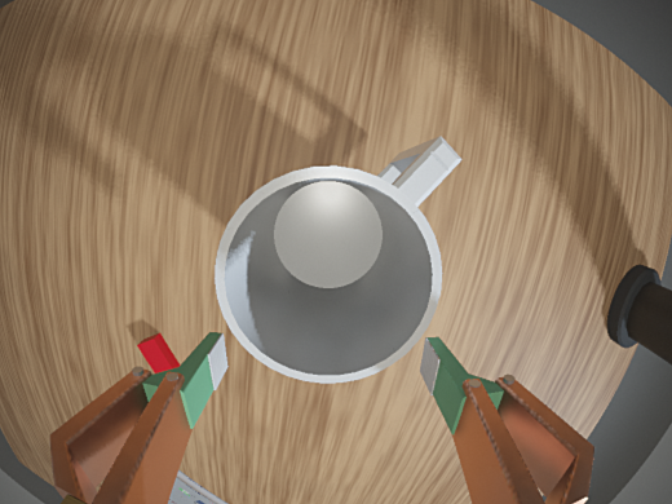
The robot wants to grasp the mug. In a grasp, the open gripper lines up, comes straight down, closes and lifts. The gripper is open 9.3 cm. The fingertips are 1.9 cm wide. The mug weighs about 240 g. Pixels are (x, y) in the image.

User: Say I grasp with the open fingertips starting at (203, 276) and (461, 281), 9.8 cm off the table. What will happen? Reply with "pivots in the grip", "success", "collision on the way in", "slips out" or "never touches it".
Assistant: success
